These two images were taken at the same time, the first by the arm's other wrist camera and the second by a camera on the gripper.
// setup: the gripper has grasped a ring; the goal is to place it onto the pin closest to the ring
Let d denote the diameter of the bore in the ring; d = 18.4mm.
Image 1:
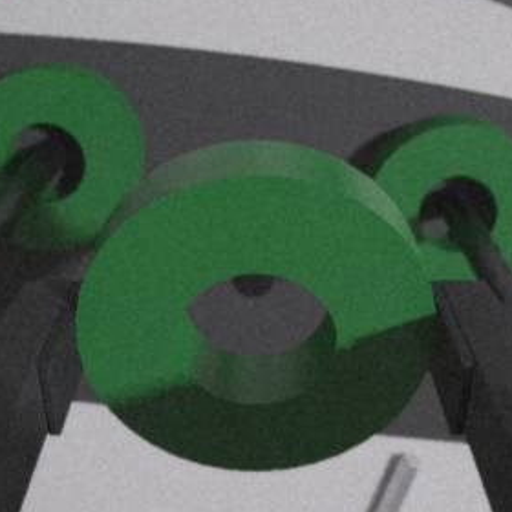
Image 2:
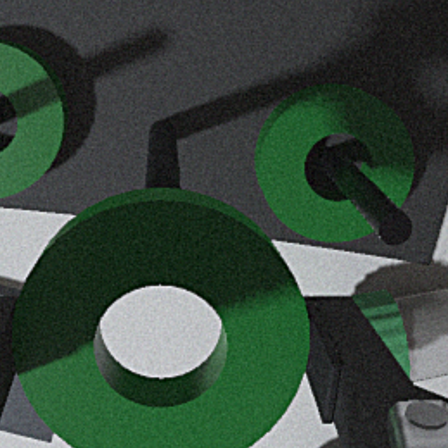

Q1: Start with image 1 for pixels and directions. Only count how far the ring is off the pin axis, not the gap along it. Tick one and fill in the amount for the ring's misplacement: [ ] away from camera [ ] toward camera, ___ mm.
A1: Toward camera, 11.5 mm

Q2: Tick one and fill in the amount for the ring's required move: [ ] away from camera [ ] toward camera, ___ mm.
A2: Away from camera, 11.5 mm

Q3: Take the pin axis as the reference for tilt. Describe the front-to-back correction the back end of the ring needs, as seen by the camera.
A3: Leaning toward the camera

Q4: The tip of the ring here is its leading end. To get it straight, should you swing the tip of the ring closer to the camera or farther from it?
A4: farther
